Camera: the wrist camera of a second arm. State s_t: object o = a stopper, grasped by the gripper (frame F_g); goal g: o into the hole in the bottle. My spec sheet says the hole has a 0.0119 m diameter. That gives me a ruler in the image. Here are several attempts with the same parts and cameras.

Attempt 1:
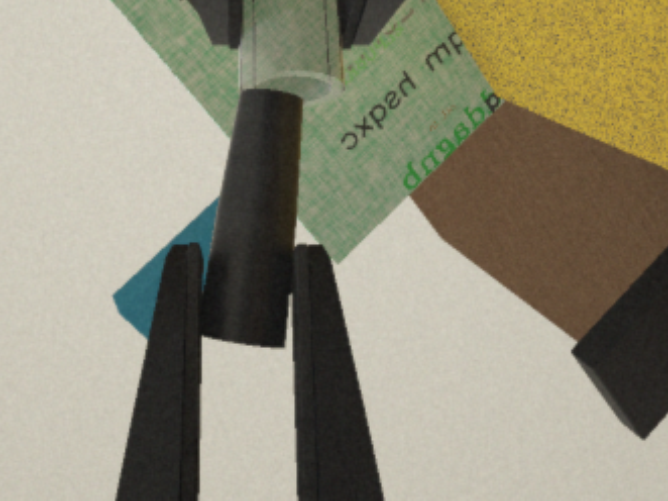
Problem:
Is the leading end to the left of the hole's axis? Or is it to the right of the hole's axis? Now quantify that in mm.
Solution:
Left, 3 mm

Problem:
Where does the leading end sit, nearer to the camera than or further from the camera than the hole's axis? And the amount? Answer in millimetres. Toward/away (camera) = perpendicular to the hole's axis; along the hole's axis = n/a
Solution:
Nearer, 7 mm

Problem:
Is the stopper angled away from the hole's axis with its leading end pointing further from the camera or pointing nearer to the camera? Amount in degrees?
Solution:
Nearer, 6 degrees

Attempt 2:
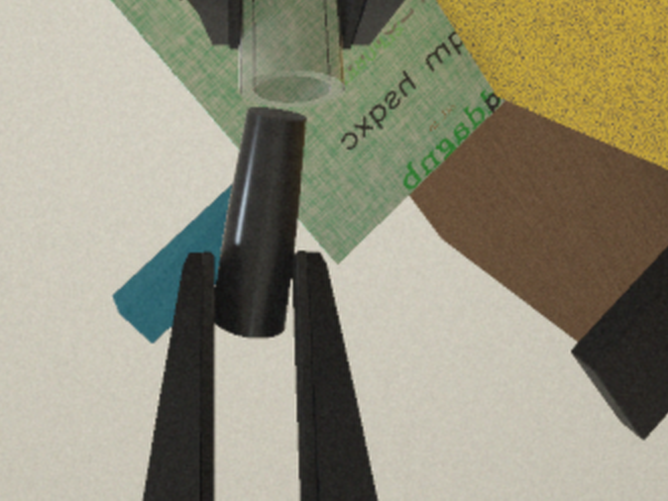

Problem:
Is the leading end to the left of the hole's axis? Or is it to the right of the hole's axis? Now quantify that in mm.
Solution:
Left, 2 mm

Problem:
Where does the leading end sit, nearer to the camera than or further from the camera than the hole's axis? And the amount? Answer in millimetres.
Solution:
Further, 1 mm

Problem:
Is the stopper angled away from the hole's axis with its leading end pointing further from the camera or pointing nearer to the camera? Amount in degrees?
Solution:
Nearer, 28 degrees
